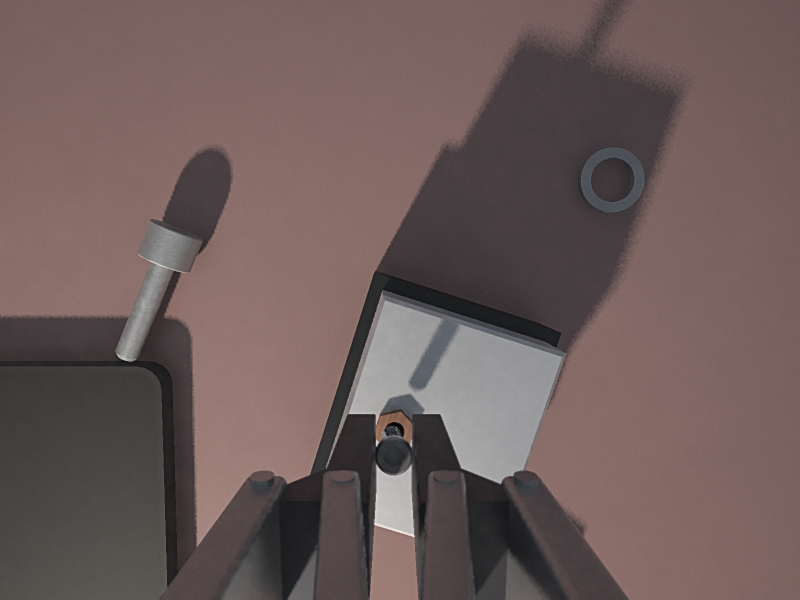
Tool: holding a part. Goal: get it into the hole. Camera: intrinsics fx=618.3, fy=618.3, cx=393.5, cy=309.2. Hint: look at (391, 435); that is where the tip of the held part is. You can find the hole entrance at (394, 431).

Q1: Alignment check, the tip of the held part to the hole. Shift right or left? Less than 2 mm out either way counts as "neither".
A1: neither
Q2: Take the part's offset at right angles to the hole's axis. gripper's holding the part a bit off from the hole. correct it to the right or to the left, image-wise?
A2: to the right
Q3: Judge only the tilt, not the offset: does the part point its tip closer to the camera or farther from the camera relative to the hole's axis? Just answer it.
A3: Farther
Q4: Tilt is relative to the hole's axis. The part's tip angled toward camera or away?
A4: away
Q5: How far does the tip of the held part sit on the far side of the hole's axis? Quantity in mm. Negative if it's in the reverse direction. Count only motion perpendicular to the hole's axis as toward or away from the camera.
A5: -0.6
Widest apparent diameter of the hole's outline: 20 px
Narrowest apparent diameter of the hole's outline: 20 px
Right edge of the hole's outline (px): (404, 431)
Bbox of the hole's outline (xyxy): [384, 422, 404, 441]
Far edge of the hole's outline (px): (394, 441)
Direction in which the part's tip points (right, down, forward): [-0.02, 0.07, 1.00]
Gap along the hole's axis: 5.5 mm
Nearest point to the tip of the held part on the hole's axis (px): (394, 436)
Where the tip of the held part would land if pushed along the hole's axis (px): (391, 430)
